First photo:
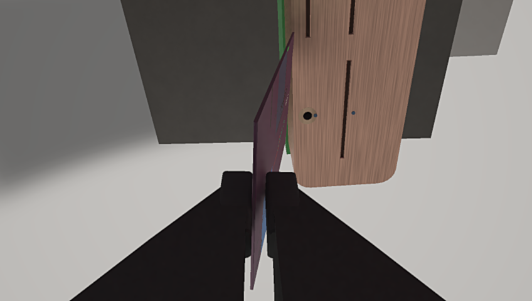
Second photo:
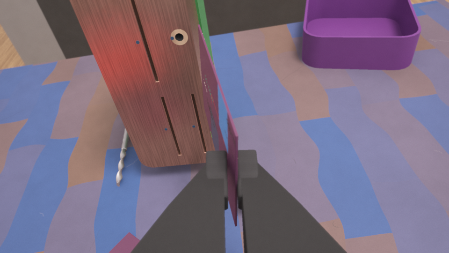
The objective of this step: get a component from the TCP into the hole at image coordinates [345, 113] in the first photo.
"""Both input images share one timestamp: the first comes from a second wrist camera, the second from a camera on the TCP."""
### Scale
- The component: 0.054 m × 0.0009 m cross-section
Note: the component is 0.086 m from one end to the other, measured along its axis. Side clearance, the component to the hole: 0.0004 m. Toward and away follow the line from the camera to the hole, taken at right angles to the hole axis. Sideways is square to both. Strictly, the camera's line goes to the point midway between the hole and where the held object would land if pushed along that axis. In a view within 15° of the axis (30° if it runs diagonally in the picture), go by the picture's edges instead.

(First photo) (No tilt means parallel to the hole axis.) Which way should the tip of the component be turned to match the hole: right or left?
Left
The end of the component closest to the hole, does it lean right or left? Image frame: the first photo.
It leans right.
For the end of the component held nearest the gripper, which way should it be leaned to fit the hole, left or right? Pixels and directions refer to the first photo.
right
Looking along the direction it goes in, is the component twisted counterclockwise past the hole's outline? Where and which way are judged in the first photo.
No.
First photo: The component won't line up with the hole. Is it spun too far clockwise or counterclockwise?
It's spun 6° too far clockwise.
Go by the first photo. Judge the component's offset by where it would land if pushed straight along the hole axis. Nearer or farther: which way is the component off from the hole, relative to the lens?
Nearer
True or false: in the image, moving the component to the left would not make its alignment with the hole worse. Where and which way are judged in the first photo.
False
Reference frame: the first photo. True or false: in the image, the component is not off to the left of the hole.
False
